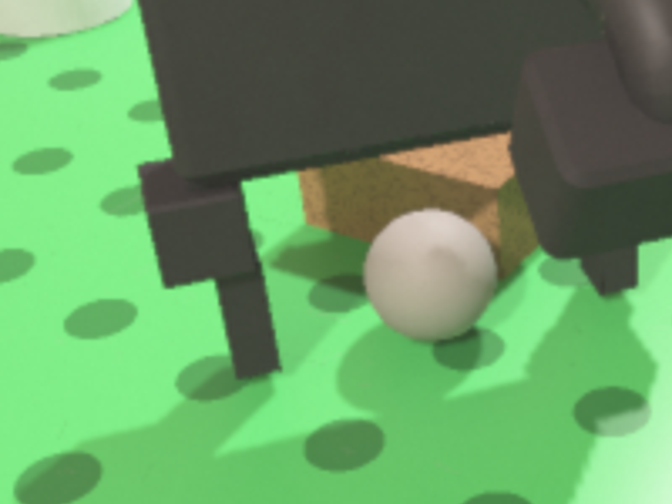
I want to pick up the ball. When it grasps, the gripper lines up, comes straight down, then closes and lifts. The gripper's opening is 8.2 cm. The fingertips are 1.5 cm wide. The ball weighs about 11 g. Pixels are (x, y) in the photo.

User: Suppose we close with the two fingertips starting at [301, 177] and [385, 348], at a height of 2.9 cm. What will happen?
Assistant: The fingers miss it, and close on air.
